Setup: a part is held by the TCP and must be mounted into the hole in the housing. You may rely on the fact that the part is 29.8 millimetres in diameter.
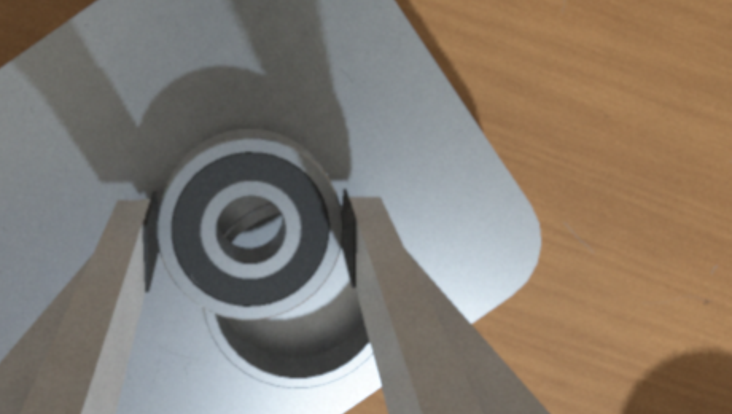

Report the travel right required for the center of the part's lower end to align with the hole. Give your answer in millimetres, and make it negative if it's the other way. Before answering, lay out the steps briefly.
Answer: Leading end at (249, 215), hole at (299, 295)
Gap along the axis ≈ 1.6 mm
Pushed straight in, it lands at (249, 213)
Its miss has a component of 49.9 px left
Scale that way ≈ 5.77 px/mm
Offset = 49.9 / 5.77 = 8.6 mm
Answer: +8.6
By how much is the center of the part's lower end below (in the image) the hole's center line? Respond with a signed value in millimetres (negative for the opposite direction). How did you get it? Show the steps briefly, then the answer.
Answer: Leading end at (249, 215), hole at (299, 295)
Gap along the axis ≈ 1.6 mm
Pushed straight in, it lands at (249, 213)
Its miss has a component of 82.9 px up in the image
Scale that way ≈ 5.64 px/mm
Offset = 82.9 / 5.64 = 14.7 mm
Answer: -14.7
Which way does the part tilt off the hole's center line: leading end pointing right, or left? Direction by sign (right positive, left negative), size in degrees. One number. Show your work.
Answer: Leading end at (249, 215)
10 mm back along its center line: (250, 228)
If it were straight, that would be at (249, 227)
The difference has a component of 1.6 px right
At about 6.26 px/mm, that's 1.6 / 6.26 = 0.3 mm
Its tail end leans asin(0.3 / 10) = 2° that way, so its leading end points left
Answer: -2
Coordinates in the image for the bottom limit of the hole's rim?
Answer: (300, 378)
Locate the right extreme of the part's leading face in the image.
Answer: (335, 213)
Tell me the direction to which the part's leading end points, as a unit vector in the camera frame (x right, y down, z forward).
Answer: [-0.10, -0.14, 0.99]
